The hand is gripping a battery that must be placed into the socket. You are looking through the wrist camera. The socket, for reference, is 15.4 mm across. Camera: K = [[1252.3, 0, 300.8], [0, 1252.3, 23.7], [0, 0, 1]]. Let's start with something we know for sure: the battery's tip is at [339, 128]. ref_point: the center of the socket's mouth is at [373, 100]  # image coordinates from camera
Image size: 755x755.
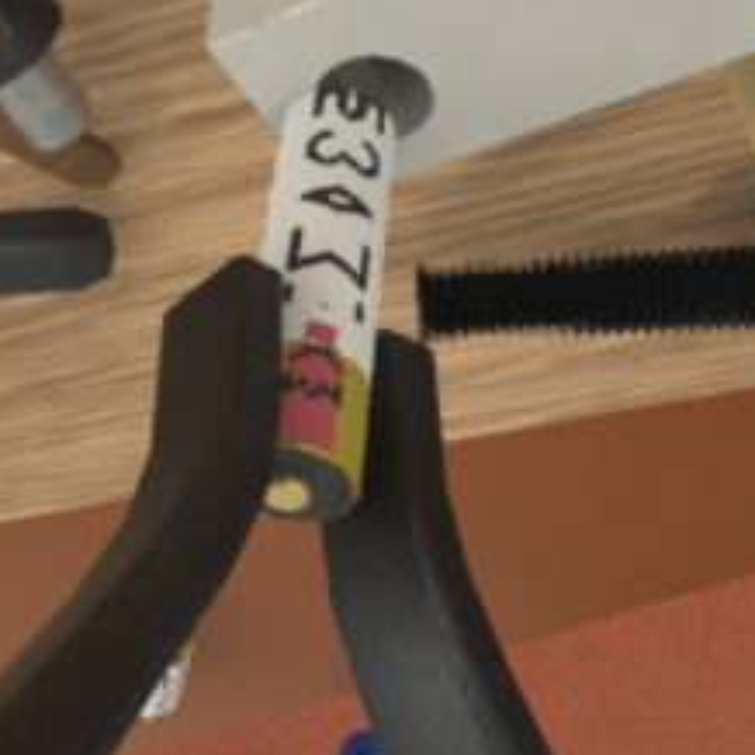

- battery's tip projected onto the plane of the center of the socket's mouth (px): [339, 121]
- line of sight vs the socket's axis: 44.1 degrees
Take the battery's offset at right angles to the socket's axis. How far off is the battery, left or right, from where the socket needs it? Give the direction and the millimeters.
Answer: 4.3 mm left
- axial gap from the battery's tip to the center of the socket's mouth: 1.1 mm
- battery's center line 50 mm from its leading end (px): [286, 485]
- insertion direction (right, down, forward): [0.04, -0.65, 0.76]
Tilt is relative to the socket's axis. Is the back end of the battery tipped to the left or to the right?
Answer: left
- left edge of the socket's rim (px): [313, 100]
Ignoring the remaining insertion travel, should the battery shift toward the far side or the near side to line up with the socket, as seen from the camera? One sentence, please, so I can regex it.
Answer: It should shift toward the near side.
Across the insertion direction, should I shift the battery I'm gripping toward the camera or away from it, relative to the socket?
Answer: I should shift it toward the camera.
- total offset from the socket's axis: 5.8 mm
